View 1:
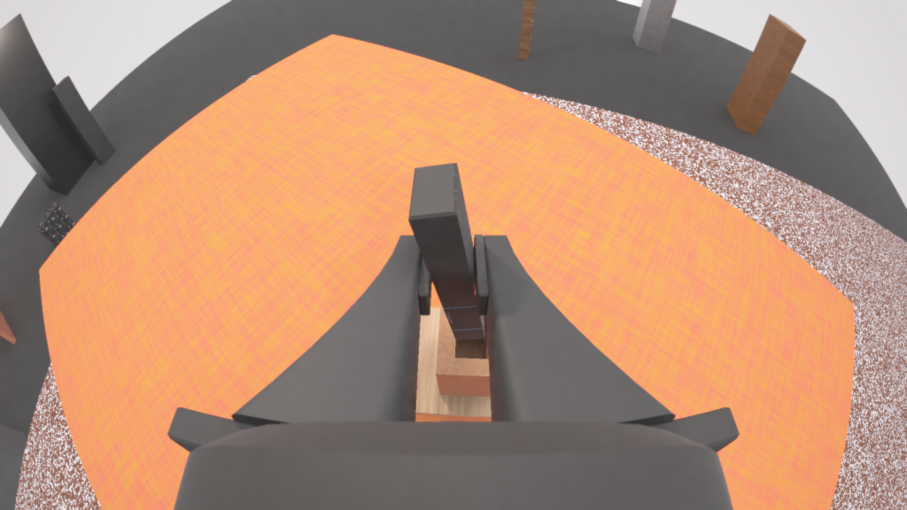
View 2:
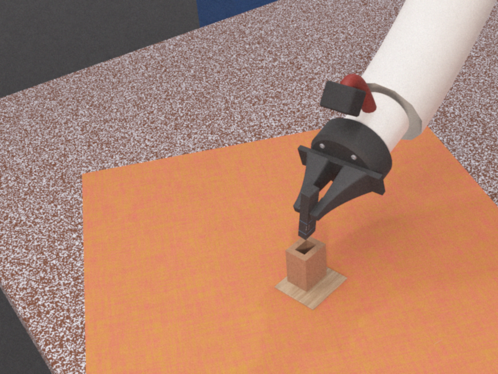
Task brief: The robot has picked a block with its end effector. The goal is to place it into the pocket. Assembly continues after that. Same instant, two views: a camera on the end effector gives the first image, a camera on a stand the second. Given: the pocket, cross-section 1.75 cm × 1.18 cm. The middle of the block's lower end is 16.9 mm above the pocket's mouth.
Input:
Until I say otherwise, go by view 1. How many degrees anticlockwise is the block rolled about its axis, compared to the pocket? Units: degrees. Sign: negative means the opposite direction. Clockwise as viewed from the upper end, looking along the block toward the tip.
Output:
3

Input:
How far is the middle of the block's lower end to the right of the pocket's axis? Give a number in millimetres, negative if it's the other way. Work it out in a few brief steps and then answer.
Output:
Tip at (470, 318), pocket at (472, 335)
Gap along the axis ≈ 16.9 mm
Pushed straight in, it lands at (468, 336)
Its miss has a component of 3.9 px to the left
Scale that way ≈ 2.78 px/mm
Offset = 3.9 / 2.78 = 1.4 mm
So: -1.4

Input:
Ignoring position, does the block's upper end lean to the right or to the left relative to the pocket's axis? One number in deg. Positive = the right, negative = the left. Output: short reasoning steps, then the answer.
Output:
Tip at (470, 318)
50 mm back along its center line: (439, 210)
If it were straight, that would be at (480, 220)
The difference has a component of 42.0 px to the left
At about 4.98 px/mm, that's 42.0 / 4.98 = 8.4 mm
Its upper end leans asin(8.4 / 50) = 10° that way, so its tip points to the right
So: -10

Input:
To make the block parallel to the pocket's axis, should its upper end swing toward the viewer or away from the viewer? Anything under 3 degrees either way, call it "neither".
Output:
neither

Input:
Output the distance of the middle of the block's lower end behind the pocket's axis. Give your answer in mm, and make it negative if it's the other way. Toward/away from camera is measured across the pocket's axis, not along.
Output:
-0.8

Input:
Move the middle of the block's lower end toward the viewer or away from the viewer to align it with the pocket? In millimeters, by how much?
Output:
away, 0.8 mm
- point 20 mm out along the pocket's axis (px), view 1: (475, 313)
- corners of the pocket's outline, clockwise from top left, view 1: (457, 312), (488, 313), (488, 359), (454, 357)
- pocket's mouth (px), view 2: (305, 247)
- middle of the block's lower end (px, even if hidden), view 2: (306, 233)
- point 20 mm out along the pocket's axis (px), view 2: (304, 230)
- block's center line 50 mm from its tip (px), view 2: (310, 195)
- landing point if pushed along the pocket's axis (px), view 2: (307, 247)

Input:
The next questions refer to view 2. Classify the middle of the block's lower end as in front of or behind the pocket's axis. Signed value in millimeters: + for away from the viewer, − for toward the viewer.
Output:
-0.5
